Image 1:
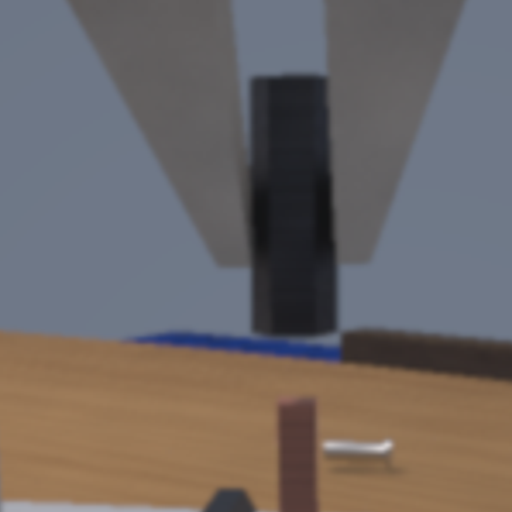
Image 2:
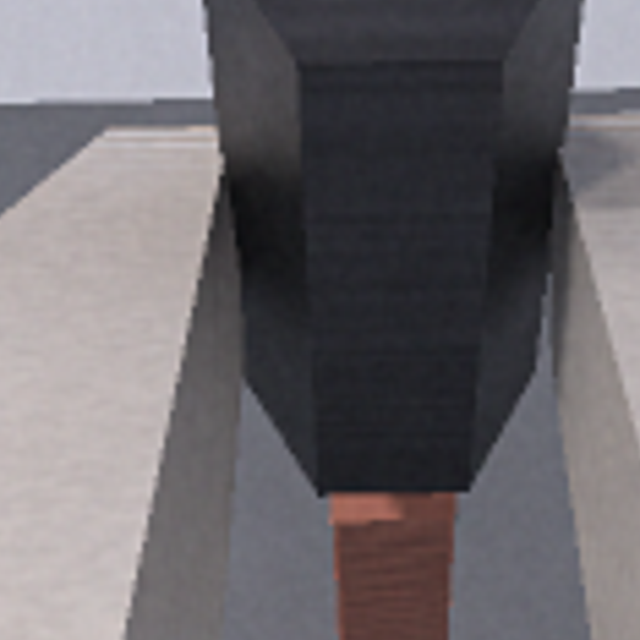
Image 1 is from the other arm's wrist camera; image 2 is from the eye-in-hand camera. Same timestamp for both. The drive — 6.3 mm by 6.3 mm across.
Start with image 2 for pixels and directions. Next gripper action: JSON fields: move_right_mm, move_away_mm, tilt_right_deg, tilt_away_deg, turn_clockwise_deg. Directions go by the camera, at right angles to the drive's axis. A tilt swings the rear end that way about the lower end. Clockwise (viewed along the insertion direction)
{"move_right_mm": 0.2, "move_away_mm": -0.1, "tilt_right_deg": 0, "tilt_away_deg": 0, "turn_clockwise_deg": 0}
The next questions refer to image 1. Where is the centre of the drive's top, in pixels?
(297, 400)
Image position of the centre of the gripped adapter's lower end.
(295, 333)
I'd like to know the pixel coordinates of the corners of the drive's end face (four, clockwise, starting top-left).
(278, 397), (317, 396), (316, 403), (276, 404)
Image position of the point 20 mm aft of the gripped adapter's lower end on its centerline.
(293, 209)
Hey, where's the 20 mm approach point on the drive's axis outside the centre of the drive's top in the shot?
(295, 277)
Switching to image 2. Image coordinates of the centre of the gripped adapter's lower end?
(389, 376)
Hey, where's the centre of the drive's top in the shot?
(392, 461)
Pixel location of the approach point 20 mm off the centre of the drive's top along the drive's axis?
(393, 299)
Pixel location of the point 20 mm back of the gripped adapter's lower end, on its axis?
(392, 188)
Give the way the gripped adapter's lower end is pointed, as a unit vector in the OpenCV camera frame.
[-0.01, 0.50, 0.87]
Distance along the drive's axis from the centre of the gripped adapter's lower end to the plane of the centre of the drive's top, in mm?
11 mm
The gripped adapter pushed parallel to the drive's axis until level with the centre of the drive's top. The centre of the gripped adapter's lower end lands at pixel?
(389, 459)
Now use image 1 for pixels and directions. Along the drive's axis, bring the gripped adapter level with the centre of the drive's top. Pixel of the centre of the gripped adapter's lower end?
(296, 400)
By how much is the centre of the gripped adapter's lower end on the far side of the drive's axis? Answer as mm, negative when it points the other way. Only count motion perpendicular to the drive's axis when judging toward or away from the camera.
0
